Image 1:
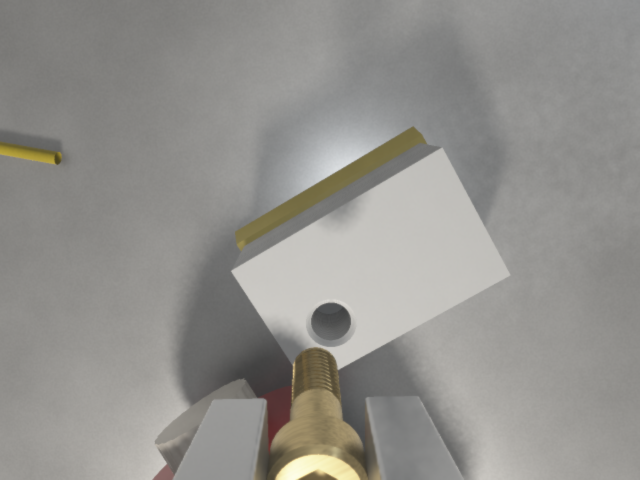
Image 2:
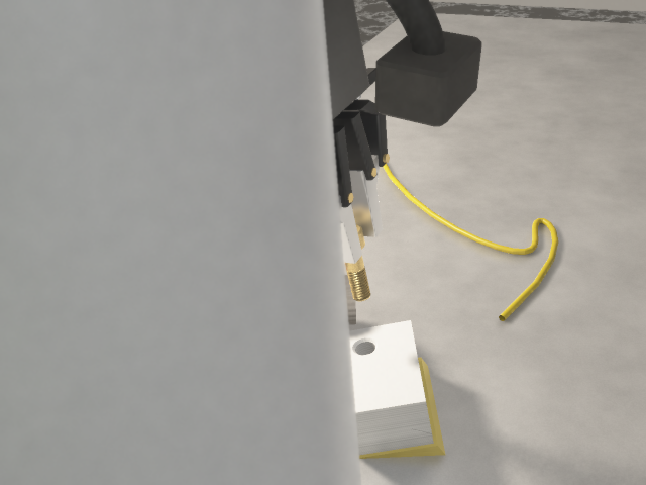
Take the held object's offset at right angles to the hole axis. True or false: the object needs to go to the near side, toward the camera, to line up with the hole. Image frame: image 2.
True
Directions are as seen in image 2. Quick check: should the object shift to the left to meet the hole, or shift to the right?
It should shift to the left.
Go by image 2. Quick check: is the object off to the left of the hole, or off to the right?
It's off to the right.
